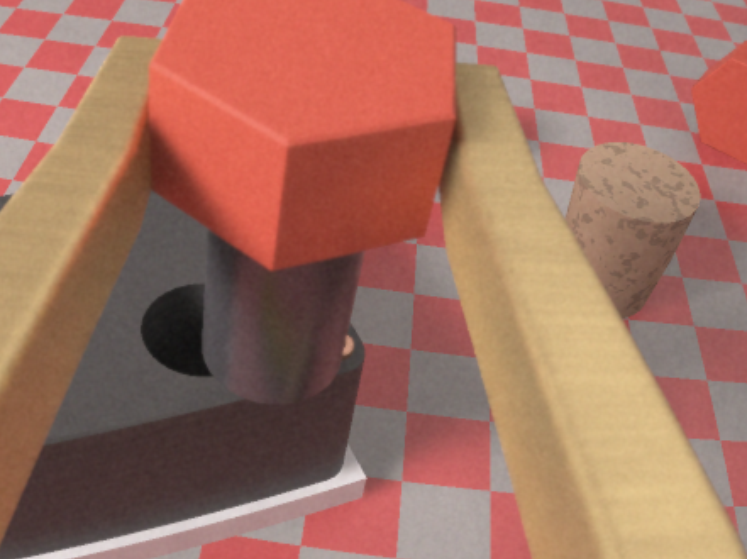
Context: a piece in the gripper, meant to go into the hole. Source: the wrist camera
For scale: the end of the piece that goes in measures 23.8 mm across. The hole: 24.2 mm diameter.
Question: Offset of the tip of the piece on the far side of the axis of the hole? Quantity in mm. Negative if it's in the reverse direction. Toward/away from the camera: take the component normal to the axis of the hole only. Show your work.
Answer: Leading end at (271, 354), hole at (204, 328)
Gap along the axis ≈ 11.0 mm
Pushed straight in, it lands at (268, 393)
Its miss has a component of 62.1 px nearer to the camera
Scale that way ≈ 4.09 px/mm
Offset = 62.1 / 4.09 = 15.2 mm
=> -15.2
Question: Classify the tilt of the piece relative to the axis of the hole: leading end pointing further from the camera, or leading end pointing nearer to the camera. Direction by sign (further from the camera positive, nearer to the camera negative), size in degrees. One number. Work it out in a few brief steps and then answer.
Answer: Leading end at (271, 354)
50 mm back along its center line: (302, 124)
If it were straight, that would be at (293, 115)
The difference has a component of 7.6 px nearer to the camera
At about 4.22 px/mm, that's 7.6 / 4.22 = 1.8 mm
Its rear end leans asin(1.8 / 50) = 2° that way, so its leading end points further from the camera
=> 2
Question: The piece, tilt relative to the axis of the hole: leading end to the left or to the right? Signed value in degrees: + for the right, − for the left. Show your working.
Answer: Leading end at (271, 354)
50 mm back along its center line: (302, 124)
If it were straight, that would be at (293, 115)
The difference has a component of 9.1 px to the right
At about 7.34 px/mm, that's 9.1 / 7.34 = 1.2 mm
Its rear end leans asin(1.2 / 50) = 1° that way, so its leading end points to the left
=> -1
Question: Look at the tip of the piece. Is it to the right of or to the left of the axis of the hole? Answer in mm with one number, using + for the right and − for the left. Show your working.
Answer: Leading end at (271, 354), hole at (204, 328)
Gap along the axis ≈ 11.0 mm
Pushed straight in, it lands at (268, 393)
Its miss has a component of 66.9 px to the right
Scale that way ≈ 5.4 px/mm
Offset = 66.9 / 5.4 = 12.4 mm
=> 12.4
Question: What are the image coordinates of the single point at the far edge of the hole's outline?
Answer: (207, 283)
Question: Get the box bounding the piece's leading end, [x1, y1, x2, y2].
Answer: [213, 311, 328, 401]
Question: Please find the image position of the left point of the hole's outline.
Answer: (141, 324)
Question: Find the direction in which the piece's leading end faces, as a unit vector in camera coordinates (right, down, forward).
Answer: [-0.12, 0.80, 0.58]
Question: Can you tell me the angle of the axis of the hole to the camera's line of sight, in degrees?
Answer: 42
